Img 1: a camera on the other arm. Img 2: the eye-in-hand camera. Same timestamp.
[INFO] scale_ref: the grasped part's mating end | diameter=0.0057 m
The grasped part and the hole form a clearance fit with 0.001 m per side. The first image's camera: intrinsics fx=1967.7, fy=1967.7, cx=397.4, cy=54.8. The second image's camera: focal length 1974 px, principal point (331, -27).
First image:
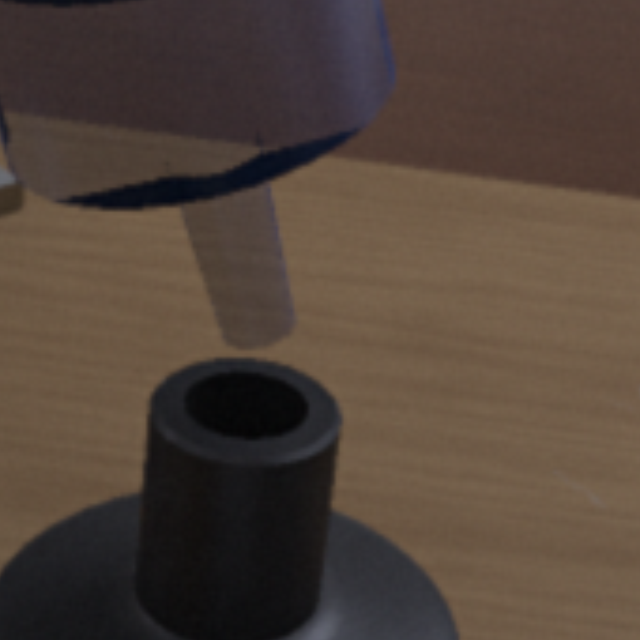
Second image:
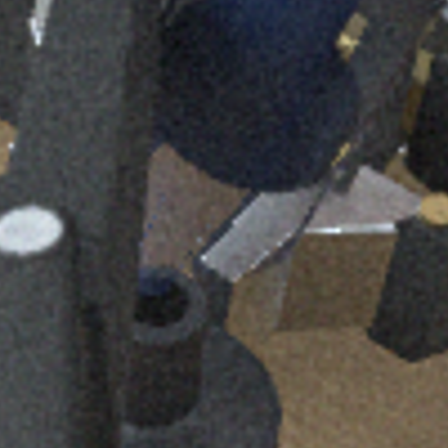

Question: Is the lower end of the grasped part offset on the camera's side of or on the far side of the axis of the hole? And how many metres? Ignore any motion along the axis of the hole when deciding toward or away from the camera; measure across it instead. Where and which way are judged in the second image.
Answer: camera's side, 0.0013 m
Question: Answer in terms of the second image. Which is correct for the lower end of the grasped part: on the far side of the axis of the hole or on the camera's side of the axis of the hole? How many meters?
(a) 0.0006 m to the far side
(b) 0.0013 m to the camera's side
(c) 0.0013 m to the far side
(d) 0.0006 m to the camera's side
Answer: b
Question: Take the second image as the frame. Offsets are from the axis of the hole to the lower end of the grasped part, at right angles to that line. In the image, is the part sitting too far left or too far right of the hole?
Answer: Left
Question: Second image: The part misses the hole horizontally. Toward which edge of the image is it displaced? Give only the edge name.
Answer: left
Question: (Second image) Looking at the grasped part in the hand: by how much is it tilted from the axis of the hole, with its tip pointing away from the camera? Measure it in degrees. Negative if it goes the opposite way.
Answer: 6
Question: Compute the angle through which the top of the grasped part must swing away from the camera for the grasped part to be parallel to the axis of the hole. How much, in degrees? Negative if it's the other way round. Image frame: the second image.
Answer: 6
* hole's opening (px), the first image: (246, 404)
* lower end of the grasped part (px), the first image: (258, 328)
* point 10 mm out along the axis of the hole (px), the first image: (261, 260)
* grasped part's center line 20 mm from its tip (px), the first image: (183, 37)
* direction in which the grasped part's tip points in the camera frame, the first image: [0.18, 0.89, 0.43]
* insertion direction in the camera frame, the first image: [-0.12, 0.92, 0.37]
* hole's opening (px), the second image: (156, 300)
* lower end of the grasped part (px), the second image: (148, 278)
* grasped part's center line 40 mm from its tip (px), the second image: (292, 22)
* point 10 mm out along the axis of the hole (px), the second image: (161, 232)
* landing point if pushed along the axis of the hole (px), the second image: (145, 308)
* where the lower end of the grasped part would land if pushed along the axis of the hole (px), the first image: (252, 390)
